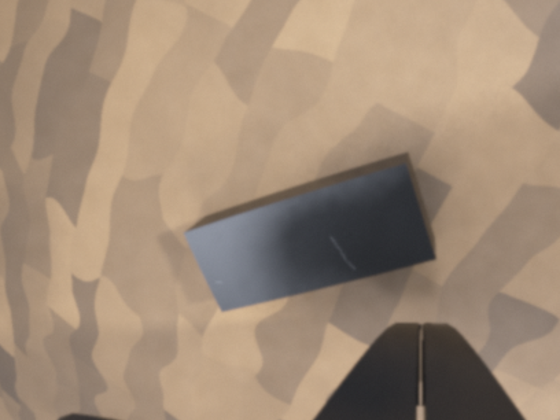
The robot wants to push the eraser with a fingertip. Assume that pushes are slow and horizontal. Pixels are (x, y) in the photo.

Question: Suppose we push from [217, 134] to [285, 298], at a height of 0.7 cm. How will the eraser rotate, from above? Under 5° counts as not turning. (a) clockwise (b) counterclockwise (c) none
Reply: b
